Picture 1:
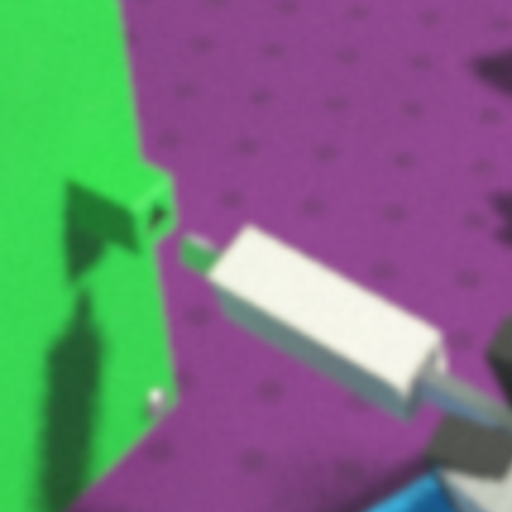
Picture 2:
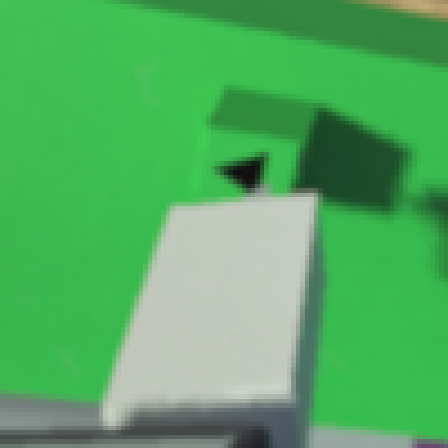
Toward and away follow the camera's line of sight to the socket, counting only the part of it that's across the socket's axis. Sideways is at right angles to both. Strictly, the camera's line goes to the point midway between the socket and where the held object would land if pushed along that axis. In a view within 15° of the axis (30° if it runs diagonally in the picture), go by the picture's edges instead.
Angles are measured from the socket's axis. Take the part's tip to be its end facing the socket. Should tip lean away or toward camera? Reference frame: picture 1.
away
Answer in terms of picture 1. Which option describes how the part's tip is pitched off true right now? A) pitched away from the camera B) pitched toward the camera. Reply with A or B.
B
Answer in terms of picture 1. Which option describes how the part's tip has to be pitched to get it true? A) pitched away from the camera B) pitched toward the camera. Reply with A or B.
A
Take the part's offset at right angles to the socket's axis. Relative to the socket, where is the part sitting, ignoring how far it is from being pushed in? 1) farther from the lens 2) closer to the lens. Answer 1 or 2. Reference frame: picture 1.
1
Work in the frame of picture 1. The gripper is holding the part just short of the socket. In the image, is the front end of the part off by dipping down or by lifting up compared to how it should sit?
up
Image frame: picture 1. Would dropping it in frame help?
No
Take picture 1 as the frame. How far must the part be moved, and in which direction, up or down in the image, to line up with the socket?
1 mm up
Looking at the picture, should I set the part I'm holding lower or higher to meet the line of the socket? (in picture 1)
higher
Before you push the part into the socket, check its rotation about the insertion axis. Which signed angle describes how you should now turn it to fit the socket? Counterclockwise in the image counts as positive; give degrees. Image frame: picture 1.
-16°
